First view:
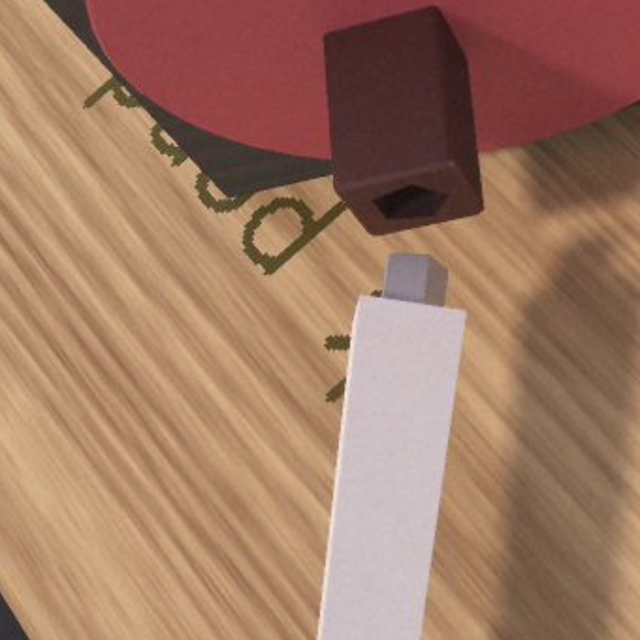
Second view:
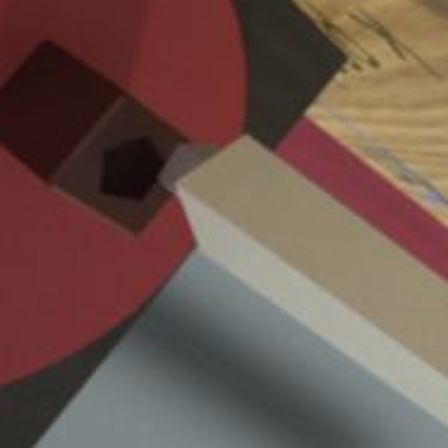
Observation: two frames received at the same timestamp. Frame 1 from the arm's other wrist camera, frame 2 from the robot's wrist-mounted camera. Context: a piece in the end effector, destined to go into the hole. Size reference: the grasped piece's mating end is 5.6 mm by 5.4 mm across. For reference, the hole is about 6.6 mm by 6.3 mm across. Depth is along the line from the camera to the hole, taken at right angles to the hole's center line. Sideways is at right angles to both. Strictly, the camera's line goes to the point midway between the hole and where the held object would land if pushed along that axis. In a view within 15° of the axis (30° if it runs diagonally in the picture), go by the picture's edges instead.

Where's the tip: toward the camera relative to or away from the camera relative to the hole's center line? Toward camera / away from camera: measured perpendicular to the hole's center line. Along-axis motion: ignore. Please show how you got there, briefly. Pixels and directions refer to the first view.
The first view: tip at [414, 263], hole at [410, 203]
The second view: tip at [186, 166], hole at [132, 169]
Let g be the gap along the axis, d the offset away from the first view's camera, and s the offset to the right in the first view
s ≈ -0.1 mm
In the first view it looks 5.2 mm out along the axis: 0.89 g + 0.46 d = 5.2
In the second view it looks -3.0 mm across the axis (down is positive): -0.98 d - 0.21 s = -3.0
Solving: g = 4.2 mm, d = 3.1 mm
Final answer: Away

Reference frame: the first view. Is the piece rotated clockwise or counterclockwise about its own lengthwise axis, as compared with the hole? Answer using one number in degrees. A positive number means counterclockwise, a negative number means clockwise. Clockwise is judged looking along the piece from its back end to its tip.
-24

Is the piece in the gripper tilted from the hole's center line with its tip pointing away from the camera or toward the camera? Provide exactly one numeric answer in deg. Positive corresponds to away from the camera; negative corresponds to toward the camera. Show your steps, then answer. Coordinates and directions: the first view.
If it were straight, the piece would be seen about 65° from end-on
It's seen about 68° from end-on
Its back end leans 68 - 65 = 3° away from the camera, so its tip points toward the camera
Final answer: -3

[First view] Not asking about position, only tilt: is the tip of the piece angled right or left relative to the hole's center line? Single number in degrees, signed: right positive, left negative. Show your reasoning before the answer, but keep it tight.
Tip at [414, 263]
20 mm back along its center line: [386, 488]
If it were straight, that would be at [435, 486]
The difference has a component of 49.3 px left
At about 12.3 px/mm, that's 49.3 / 12.3 = 4.0 mm
Its back end leans asin(4.0 / 20) = 12° that way, so its tip points right
Final answer: 12
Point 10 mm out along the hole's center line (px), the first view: [420, 310]
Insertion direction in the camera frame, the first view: [-0.04, -0.90, 0.43]
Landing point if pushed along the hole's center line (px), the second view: [161, 149]
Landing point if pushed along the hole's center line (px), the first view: [410, 219]

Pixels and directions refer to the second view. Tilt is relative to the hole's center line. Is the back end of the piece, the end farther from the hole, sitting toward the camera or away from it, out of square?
Away from it

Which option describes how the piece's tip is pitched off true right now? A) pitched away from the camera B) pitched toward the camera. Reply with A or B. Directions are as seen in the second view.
B
